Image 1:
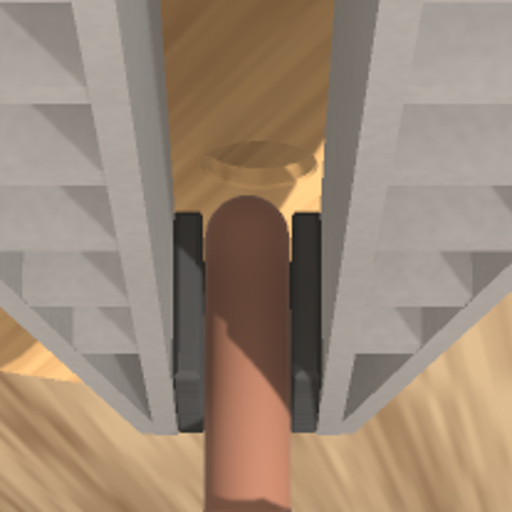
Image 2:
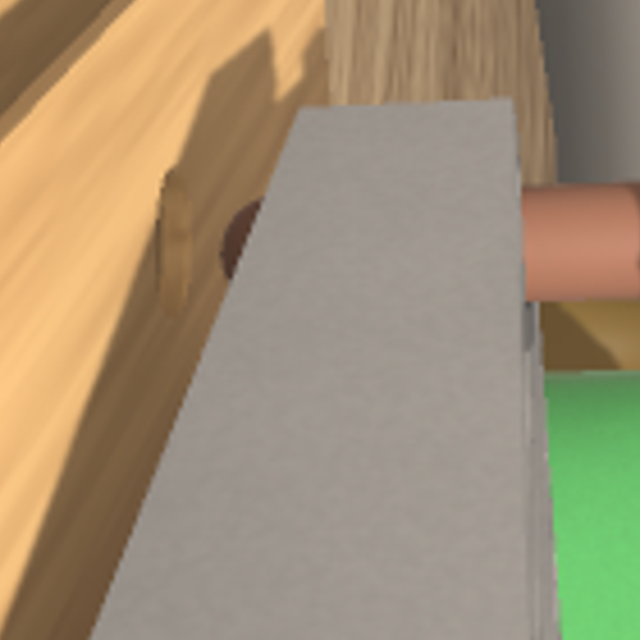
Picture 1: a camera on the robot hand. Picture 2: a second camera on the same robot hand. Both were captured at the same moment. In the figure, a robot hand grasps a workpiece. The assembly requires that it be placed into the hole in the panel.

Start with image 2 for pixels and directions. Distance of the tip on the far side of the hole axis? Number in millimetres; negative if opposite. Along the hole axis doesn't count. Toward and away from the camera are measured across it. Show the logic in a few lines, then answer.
Image 2: tip at [222, 254], hole at [173, 243]
Image 1: tip at [247, 199], hole at [259, 165]
Let g be the gap along the axis, d the offset away from image 2's camera, and s the offset downward in image 2
s ≈ 0.8 mm
In image 2 it looks 3.1 mm out along the axis: 0.97 g + 0.23 d = 3.1
In image 1 it looks -1.0 mm across the axis (right is positive): -0.71 d - 0.7 s = -1.0
Solving: g = 3.0 mm, d = 0.6 mm
Final answer: 0.6

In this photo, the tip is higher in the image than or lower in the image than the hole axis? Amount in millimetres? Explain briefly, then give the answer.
Tip at [222, 254], hole at [173, 243]
Gap along the axis ≈ 3.1 mm
Pushed straight in, it lands at [176, 255]
Its miss has a component of 12.4 px toward the bottom of the picture
Scale that way ≈ 16.42 px/mm
Offset = 12.4 / 16.42 = 0.8 mm
Final answer: Lower, 0.8 mm

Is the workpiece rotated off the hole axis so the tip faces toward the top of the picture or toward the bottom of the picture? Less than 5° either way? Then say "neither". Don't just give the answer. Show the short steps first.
Tip at [222, 254]
20 mm back along its center line: [532, 243]
If it were straight, that would be at [532, 244]
The difference has a component of 1.1 px toward the top of the picture
At about 16.66 px/mm, that's 1.1 / 16.66 = 0.1 mm
Its tail end leans asin(0.1 / 20) = 0° that way
Final answer: neither

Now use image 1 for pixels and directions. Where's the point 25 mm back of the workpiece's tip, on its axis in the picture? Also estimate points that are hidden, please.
[247, 487]

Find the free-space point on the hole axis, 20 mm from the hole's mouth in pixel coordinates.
[259, 391]

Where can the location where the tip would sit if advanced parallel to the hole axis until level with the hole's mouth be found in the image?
[247, 165]

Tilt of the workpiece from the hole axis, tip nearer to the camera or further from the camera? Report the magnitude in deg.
0°
